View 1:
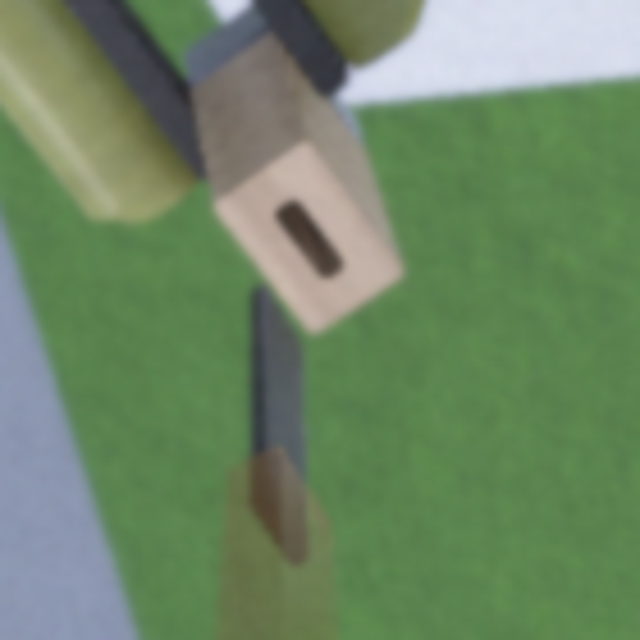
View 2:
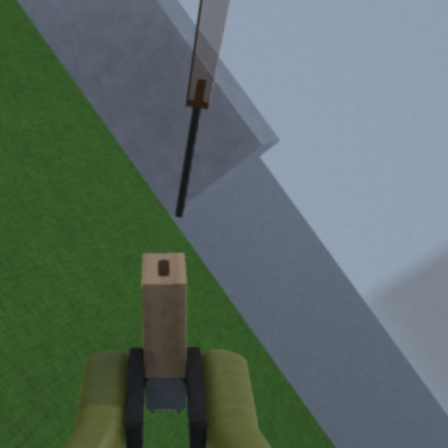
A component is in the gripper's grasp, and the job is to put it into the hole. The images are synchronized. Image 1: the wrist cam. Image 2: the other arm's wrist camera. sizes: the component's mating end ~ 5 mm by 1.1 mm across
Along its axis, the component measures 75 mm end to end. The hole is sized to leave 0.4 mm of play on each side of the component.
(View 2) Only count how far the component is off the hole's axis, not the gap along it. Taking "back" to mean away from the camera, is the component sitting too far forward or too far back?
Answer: too far forward

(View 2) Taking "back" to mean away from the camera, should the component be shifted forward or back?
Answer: back

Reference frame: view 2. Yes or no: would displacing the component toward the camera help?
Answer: No

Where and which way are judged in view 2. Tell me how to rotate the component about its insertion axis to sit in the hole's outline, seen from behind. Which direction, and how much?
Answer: Counterclockwise, 7 degrees

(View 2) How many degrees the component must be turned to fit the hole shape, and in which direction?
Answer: 7° counterclockwise

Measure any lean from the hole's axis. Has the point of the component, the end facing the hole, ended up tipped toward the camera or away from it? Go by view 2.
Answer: Toward the camera

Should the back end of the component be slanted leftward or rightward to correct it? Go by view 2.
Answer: It should be slanted leftward.

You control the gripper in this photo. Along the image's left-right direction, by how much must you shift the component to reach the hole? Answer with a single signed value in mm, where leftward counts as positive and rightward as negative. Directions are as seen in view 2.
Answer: +2.4 mm

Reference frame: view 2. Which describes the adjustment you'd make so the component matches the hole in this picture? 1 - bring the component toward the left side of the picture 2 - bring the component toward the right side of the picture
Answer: 1

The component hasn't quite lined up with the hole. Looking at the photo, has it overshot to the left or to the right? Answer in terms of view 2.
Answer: It has overshot to the right.
